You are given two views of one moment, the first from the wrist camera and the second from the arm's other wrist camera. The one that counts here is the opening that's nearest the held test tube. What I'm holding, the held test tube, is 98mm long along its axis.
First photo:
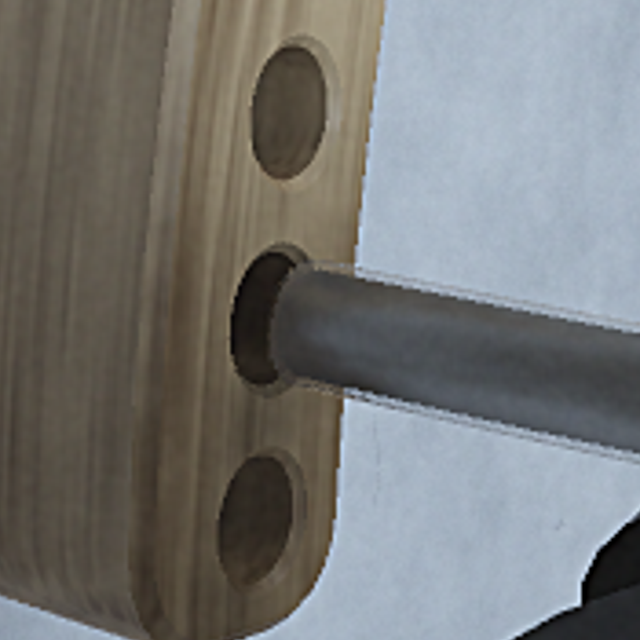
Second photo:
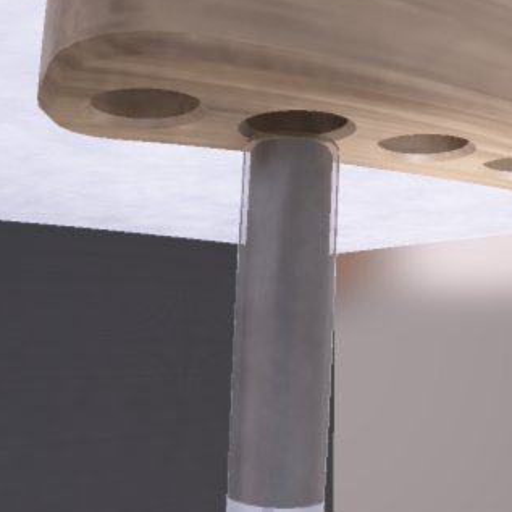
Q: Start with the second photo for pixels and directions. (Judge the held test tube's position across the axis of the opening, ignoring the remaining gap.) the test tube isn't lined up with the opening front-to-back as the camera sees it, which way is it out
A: back, away from the camera

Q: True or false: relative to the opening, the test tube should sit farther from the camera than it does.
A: False

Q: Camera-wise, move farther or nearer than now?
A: Nearer

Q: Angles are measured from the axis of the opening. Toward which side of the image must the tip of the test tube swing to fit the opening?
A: Left

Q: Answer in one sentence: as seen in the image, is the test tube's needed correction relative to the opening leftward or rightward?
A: Its needed correction is rightward.
